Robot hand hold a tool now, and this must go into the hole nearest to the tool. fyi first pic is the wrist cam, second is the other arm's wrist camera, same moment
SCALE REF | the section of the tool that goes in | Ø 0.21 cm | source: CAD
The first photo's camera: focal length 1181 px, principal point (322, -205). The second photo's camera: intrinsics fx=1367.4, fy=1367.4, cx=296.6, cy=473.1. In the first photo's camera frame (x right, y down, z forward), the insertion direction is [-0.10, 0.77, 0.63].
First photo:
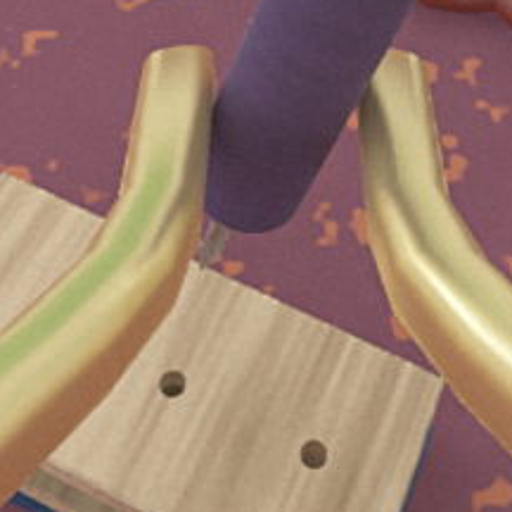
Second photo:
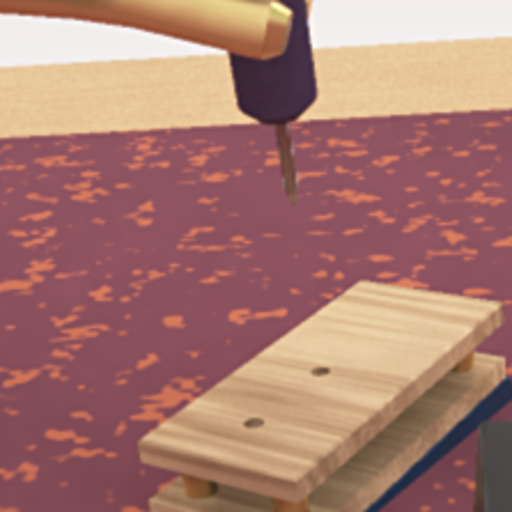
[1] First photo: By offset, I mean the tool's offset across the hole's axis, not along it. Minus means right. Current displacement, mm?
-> -2 mm
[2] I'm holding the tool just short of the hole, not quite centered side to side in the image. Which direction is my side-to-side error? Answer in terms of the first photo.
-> Rightward.
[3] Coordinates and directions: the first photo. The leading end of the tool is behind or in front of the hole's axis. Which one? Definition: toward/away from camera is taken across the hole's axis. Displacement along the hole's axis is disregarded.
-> In front
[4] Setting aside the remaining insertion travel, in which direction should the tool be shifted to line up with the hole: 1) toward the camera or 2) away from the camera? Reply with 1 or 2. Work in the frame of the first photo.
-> 2
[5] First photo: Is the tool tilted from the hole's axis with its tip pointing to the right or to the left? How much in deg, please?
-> 13° left
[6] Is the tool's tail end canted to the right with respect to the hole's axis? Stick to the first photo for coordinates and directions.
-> Yes
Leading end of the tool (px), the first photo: (200, 268)
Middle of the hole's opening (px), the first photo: (172, 383)
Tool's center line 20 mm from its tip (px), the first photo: (257, 155)
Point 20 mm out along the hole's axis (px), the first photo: (175, 294)
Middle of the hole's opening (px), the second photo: (320, 371)
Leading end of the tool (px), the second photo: (294, 205)
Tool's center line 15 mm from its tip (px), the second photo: (278, 107)
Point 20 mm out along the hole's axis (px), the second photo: (307, 245)
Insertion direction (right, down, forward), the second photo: [0.10, 0.86, 0.50]
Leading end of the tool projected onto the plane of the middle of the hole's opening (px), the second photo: (312, 378)
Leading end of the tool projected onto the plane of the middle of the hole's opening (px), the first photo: (193, 391)
